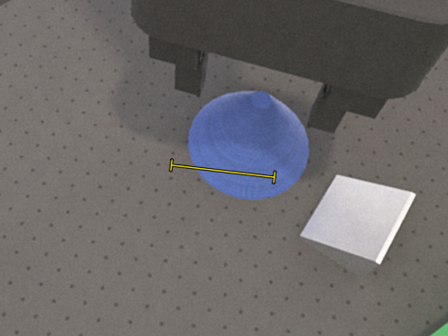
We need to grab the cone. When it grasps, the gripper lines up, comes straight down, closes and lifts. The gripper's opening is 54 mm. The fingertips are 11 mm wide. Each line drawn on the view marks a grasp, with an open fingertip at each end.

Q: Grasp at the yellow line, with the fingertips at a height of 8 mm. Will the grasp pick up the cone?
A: No.
